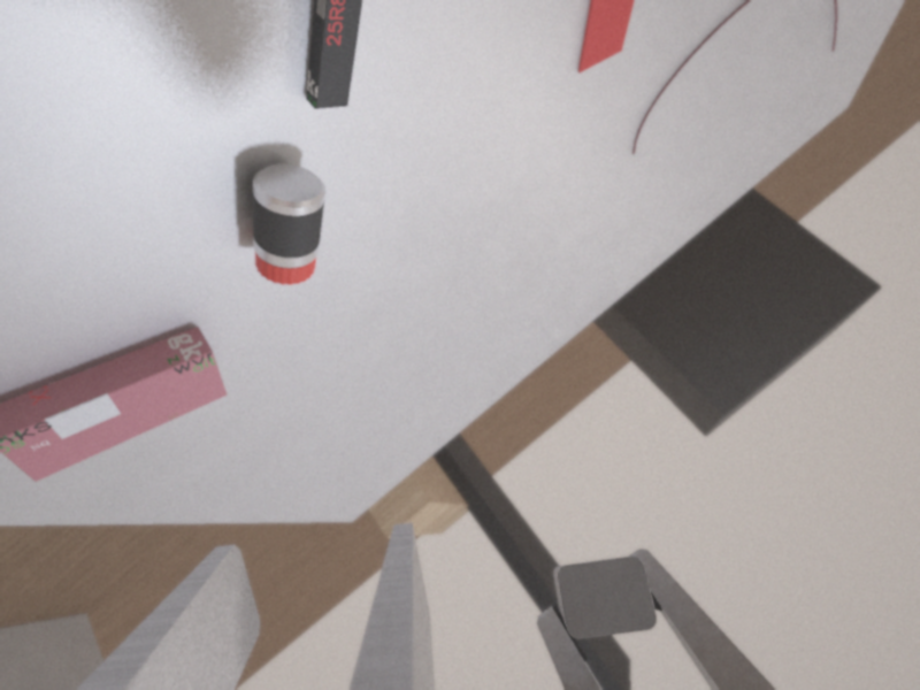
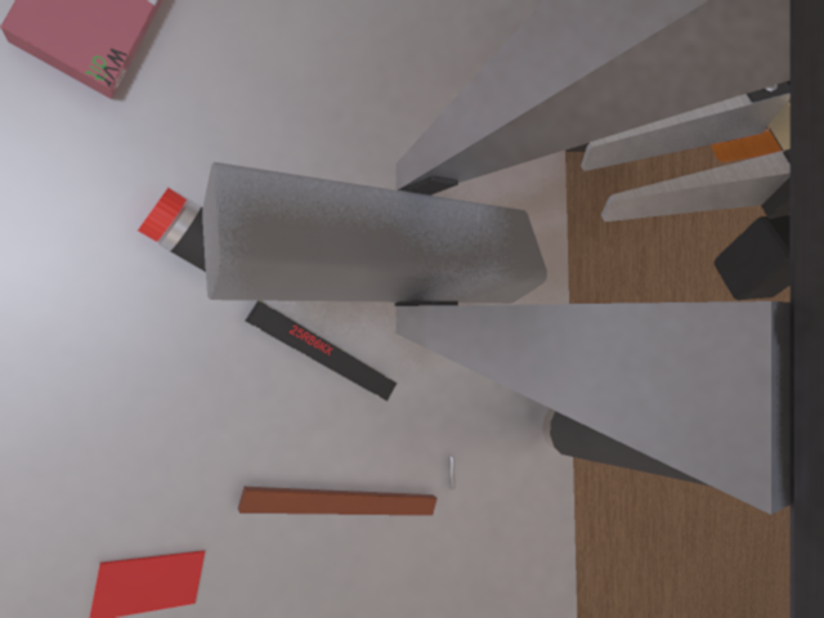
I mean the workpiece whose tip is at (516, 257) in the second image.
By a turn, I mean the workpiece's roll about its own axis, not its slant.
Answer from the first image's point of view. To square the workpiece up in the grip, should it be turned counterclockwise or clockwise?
Counterclockwise
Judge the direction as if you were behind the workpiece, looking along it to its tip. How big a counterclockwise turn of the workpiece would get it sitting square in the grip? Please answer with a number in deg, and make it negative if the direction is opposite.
-23.5
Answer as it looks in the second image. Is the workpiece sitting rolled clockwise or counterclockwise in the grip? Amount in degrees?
Counterclockwise, 23.5°
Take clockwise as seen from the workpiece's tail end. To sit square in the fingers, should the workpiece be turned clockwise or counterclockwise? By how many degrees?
Clockwise, 23.5°
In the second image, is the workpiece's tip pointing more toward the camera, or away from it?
Away
